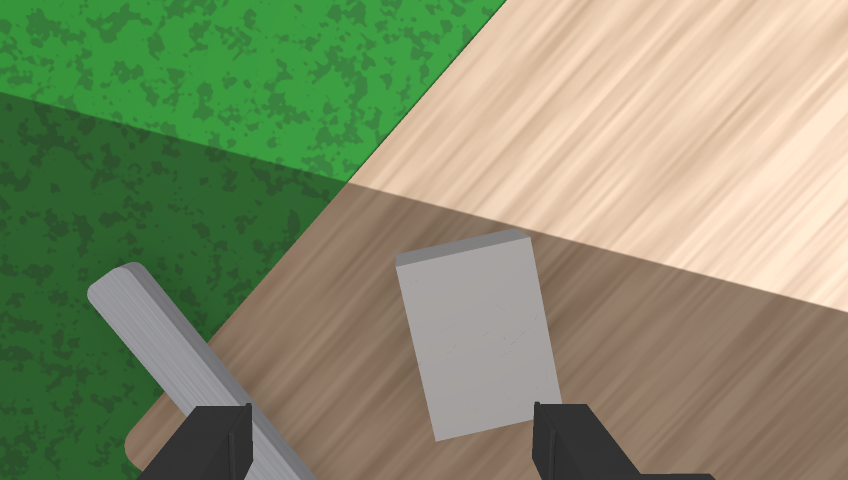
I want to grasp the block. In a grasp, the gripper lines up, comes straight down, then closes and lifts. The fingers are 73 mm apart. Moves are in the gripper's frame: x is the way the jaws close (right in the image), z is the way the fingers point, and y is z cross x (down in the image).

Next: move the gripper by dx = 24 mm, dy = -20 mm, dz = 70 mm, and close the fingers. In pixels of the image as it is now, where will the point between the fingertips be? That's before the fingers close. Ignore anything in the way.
(457, 293)

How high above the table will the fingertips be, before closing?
16 mm

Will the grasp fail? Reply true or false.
false

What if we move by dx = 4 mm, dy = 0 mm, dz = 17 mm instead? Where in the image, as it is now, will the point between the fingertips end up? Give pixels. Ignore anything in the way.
(407, 402)
